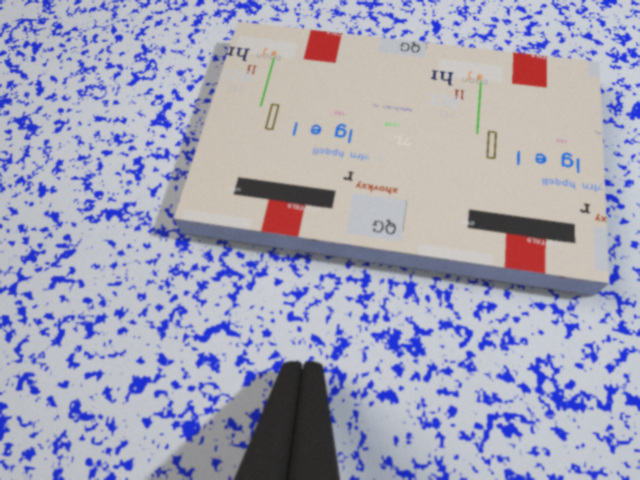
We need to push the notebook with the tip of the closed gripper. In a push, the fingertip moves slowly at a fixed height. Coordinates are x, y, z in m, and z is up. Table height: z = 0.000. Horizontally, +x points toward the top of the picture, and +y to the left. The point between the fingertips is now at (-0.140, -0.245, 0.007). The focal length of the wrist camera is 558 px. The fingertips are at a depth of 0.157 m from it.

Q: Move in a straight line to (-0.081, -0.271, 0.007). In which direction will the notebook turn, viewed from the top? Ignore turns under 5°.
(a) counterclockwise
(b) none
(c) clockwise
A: b

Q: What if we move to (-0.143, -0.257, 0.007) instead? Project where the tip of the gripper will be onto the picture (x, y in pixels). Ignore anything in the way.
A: (347, 379)
